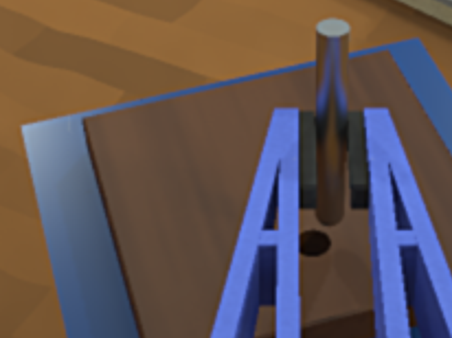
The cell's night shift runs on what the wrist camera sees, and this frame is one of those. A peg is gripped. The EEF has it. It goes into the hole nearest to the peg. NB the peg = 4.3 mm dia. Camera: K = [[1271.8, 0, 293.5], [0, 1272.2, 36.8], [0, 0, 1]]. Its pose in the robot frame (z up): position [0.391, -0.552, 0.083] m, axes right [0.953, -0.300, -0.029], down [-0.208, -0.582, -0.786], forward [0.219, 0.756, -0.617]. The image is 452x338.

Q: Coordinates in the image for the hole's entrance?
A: (312, 243)

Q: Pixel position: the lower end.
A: (329, 222)

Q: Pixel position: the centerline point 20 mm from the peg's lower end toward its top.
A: (331, 108)

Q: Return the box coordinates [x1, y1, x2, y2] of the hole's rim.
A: [294, 229, 331, 257]

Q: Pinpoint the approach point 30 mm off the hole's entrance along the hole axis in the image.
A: (308, 84)

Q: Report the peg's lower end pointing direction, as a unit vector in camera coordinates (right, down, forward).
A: [0.00, 0.85, 0.53]

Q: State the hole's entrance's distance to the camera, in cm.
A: 18.5 cm

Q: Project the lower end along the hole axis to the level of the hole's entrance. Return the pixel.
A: (329, 235)

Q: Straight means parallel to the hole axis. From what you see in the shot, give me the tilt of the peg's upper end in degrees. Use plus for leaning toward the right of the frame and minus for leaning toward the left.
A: 2°

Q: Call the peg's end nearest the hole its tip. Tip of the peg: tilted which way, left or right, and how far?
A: 2° to the left

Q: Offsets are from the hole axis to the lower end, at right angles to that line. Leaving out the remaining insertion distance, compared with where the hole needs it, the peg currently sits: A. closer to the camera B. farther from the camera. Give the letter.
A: B

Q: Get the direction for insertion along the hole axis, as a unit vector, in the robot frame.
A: [0.00, 0.00, -1.00]

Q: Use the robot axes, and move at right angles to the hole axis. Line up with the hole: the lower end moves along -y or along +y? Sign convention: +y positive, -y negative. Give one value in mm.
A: -0.6

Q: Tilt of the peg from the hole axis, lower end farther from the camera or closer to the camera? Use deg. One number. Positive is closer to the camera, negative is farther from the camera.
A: +6

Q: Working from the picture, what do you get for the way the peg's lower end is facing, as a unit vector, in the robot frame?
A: [-0.06, -0.09, -0.99]

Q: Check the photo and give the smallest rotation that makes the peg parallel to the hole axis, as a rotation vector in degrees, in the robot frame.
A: [5, -3, 0]

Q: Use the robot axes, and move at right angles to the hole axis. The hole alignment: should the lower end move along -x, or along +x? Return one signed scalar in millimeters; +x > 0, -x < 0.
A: -2.7

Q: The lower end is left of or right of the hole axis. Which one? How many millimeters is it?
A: 2.4 mm right
